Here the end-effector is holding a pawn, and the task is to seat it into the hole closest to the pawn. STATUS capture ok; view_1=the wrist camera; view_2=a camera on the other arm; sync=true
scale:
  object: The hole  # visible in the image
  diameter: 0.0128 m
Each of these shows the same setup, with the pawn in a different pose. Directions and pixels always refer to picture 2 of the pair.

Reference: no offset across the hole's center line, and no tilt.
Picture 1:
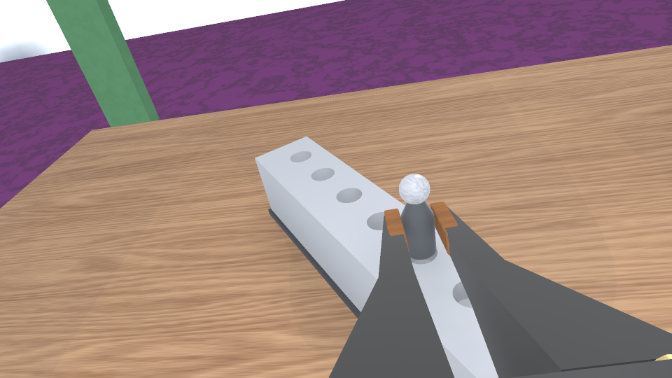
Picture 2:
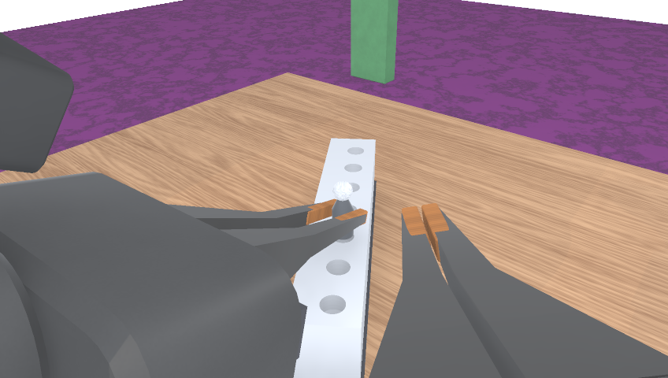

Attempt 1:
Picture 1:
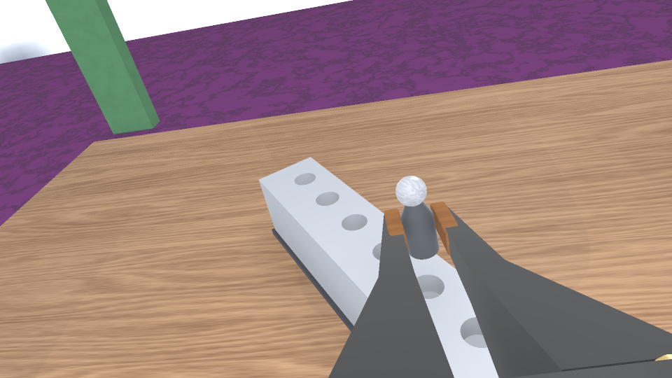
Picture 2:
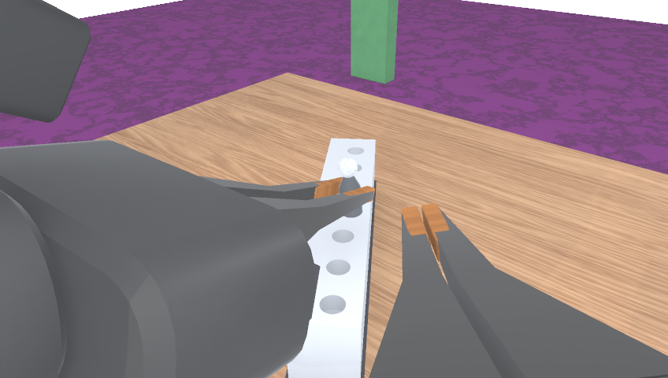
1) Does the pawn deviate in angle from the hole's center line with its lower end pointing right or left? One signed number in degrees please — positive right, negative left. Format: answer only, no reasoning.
5

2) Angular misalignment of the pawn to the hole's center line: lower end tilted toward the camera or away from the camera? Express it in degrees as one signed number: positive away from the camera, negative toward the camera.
-1

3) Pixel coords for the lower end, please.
[352, 212]

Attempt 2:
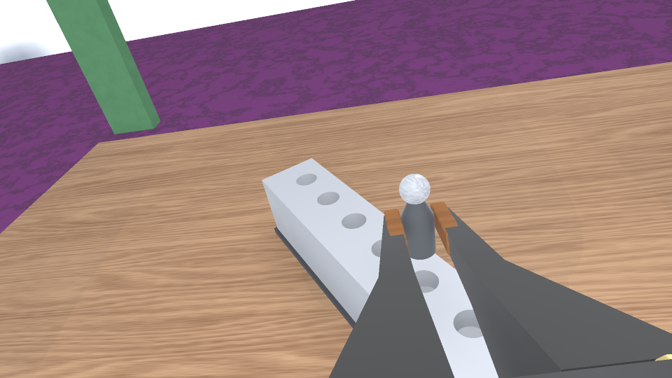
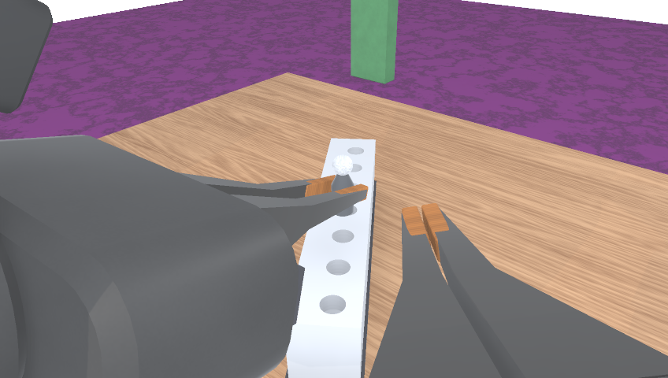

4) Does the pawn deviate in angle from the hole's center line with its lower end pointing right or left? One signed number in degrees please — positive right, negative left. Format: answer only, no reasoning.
0

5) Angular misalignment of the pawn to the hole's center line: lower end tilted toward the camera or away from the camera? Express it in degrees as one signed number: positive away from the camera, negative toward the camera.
0

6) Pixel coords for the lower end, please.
[342, 210]
